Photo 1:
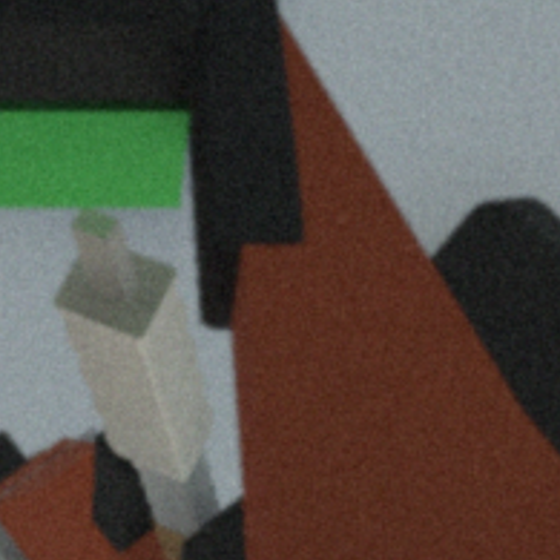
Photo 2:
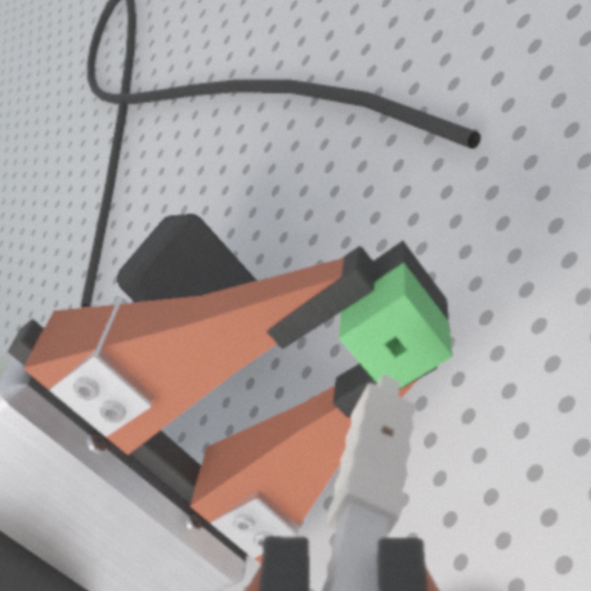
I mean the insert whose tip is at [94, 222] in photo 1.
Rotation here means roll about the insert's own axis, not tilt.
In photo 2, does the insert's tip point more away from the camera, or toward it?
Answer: Away
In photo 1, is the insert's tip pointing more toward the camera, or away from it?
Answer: Toward
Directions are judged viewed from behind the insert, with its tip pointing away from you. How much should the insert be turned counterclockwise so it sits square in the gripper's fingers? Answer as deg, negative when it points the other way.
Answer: 24.6
